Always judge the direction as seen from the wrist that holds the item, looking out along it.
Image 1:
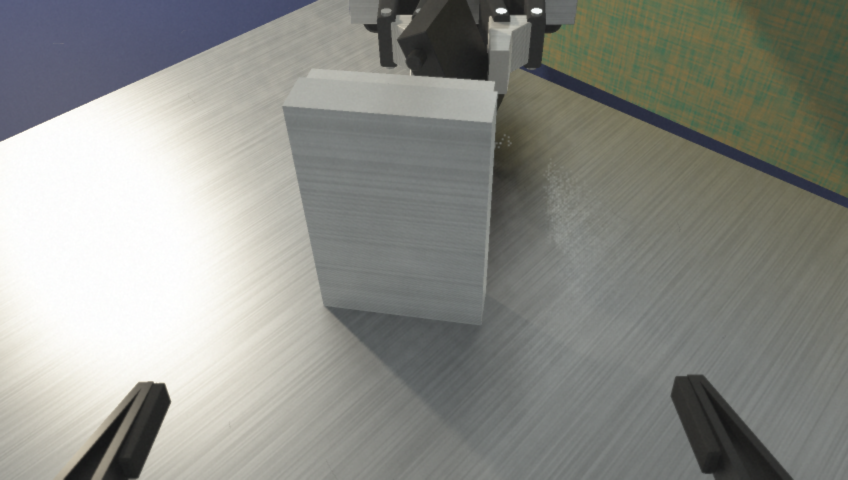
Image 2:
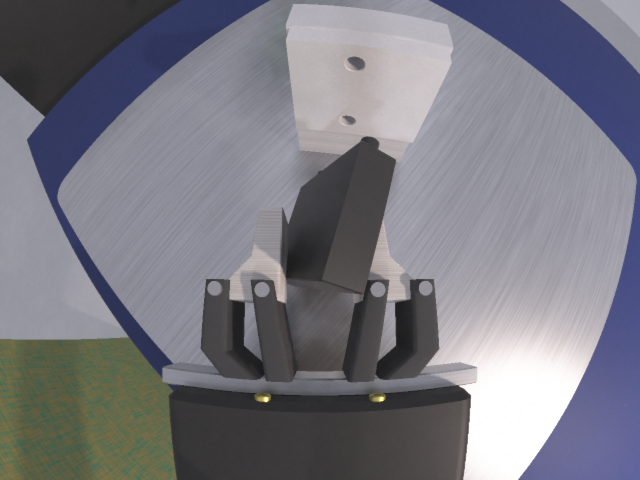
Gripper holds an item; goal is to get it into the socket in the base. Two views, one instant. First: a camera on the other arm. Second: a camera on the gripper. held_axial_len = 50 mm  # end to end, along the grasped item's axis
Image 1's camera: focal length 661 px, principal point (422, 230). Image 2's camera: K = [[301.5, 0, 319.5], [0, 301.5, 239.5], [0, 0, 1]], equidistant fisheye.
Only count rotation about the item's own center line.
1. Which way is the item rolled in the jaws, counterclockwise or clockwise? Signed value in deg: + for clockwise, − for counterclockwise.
+24

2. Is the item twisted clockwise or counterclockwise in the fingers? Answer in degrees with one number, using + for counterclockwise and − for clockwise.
-24
